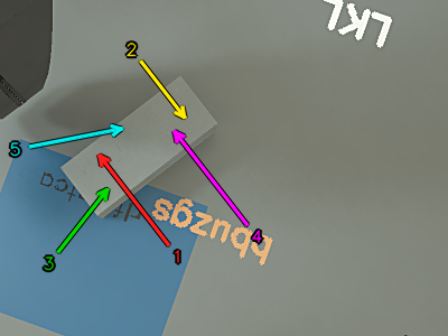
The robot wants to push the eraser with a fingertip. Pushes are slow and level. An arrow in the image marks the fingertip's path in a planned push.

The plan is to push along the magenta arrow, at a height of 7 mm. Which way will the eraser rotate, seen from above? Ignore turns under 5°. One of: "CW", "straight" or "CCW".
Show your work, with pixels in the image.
The push goes from (246, 224) to (175, 132).
In the image, it goes mostly up.
The center of mass is at (140, 149).
The push's line passes right of the center of mass.
Pushing up, right of the center of mass, turns it counterclockwise.
Answer: CCW
